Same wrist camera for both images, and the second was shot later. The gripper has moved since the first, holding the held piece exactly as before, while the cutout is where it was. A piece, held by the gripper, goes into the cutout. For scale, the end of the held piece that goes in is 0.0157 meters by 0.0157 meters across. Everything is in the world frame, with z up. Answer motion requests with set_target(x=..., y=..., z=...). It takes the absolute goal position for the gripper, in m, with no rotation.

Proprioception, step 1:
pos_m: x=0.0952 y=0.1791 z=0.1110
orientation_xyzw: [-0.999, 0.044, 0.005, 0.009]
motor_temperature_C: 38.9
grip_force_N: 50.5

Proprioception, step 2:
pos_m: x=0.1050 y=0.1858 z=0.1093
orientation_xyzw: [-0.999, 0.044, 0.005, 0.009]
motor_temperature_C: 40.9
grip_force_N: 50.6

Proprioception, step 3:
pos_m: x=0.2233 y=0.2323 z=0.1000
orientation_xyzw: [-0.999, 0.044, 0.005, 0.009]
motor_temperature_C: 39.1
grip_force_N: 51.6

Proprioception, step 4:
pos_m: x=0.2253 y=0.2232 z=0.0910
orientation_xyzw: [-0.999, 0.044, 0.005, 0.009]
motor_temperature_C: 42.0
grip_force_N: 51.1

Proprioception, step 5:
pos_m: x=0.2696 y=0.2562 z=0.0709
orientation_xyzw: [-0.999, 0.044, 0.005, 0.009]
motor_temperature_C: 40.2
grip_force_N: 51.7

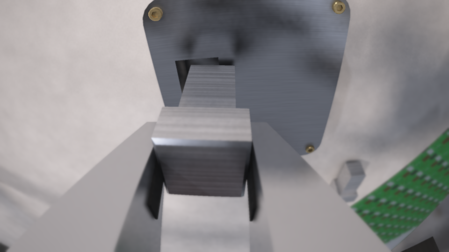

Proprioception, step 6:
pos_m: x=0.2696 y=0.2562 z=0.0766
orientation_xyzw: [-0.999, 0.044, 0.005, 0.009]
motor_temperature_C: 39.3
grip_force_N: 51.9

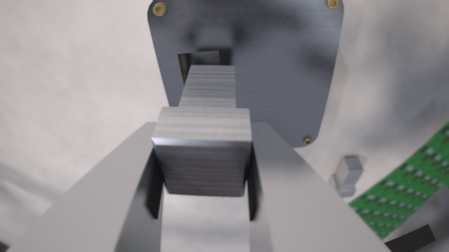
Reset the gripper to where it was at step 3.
set_target(x=0.2233, y=0.2323, z=0.1000)
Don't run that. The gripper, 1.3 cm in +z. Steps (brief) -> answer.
Now at x=0.2696 y=0.2562 z=0.0766
Move by x=0.0000 y=0.0000 z=0.0130
x: 0.2696 + 0.0000 = 0.2696
y: 0.2562 + 0.0000 = 0.2562
z: 0.0766 + 0.0130 = 0.0896
Answer: set_target(x=0.2696, y=0.2562, z=0.0896)
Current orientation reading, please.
[-0.999, 0.044, 0.005, 0.009]
